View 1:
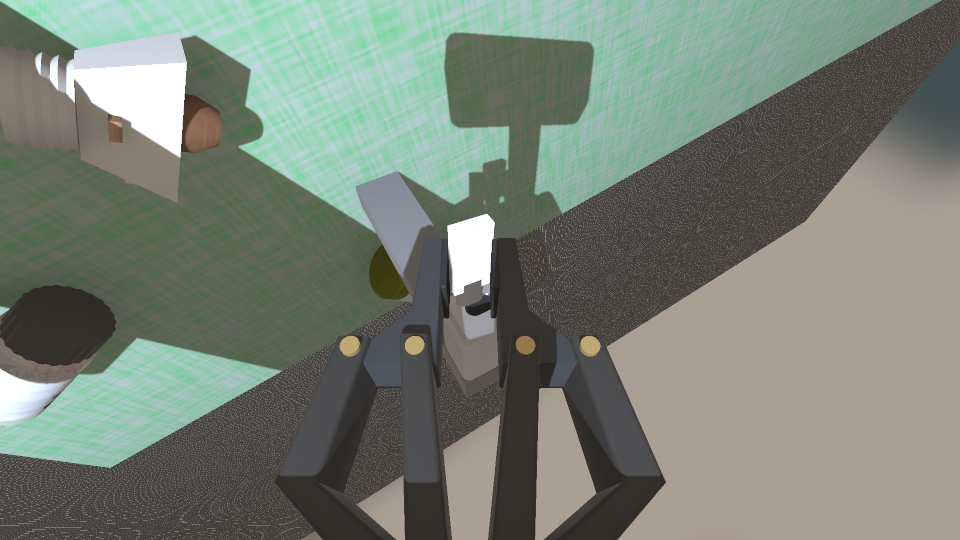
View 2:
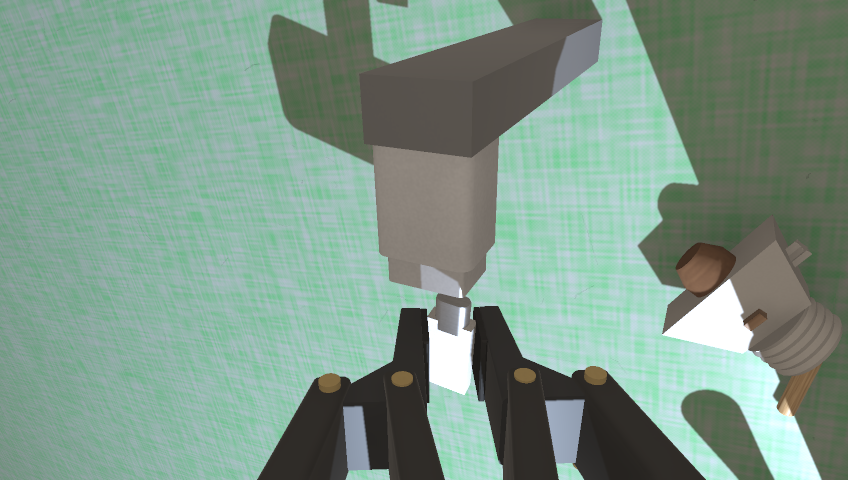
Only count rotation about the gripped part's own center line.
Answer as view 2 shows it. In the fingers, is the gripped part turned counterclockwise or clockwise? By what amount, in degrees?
27.5° clockwise
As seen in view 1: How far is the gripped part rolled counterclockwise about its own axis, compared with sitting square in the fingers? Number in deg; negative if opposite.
27.5
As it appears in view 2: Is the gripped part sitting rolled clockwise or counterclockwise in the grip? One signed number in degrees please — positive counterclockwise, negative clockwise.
-27.5
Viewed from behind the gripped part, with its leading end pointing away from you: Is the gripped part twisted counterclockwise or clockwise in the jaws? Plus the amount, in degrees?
27.5° counterclockwise
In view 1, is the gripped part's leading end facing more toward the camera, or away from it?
Away
